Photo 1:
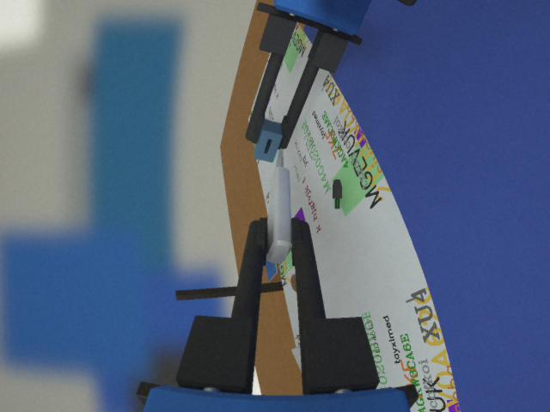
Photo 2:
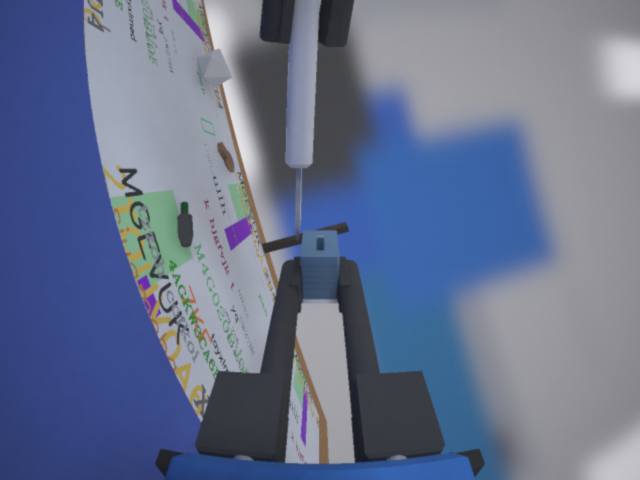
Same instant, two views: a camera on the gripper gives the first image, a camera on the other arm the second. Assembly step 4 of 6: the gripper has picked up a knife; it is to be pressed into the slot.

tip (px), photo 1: [279, 151]
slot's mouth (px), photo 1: [267, 147]
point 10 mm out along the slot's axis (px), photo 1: [267, 152]
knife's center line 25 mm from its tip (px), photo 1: [279, 166]
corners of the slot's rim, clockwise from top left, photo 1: [268, 139], [272, 140], [267, 154], [263, 153]
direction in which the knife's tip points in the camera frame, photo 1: [0.02, -0.67, 0.75]
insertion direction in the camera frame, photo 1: [-0.03, -0.67, 0.74]
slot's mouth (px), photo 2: [320, 242]
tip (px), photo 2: [297, 239]
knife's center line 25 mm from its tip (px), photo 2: [298, 192]
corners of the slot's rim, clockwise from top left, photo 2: [316, 236], [323, 236], [323, 249], [316, 249]
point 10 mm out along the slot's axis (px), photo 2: [320, 224]
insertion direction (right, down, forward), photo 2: [0.00, 0.90, 0.44]
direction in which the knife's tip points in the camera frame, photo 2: [-0.05, 0.90, 0.43]
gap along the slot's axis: 1.7 mm
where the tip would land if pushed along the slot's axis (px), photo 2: [297, 242]
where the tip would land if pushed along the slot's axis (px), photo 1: [279, 150]
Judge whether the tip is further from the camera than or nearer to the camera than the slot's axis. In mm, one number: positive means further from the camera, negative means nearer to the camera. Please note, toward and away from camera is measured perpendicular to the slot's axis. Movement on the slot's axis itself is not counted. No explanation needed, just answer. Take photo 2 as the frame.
1.1
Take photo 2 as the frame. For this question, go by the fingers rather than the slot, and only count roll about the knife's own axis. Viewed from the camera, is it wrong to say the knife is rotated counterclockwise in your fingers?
Yes
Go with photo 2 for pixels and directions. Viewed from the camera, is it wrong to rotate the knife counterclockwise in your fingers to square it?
No
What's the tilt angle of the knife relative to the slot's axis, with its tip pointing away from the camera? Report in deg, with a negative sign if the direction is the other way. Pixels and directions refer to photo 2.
0
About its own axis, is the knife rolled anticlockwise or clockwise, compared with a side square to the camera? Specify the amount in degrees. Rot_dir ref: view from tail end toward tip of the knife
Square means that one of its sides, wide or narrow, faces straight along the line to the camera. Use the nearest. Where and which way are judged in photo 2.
2° clockwise
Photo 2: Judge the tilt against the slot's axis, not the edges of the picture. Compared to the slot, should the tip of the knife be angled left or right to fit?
Right.
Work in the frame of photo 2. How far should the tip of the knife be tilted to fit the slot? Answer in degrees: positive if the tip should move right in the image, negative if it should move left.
+3°
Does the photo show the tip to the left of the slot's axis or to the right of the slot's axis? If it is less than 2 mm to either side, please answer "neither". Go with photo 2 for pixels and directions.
left
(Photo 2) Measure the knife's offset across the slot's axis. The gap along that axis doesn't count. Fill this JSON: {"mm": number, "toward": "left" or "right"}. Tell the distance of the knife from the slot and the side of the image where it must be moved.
{"mm": 11.3, "toward": "right"}
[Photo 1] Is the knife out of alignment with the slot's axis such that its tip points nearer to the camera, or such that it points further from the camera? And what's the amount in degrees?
1° further
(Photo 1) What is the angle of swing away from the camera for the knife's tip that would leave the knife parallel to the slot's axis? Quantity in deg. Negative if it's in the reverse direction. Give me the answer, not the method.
-1
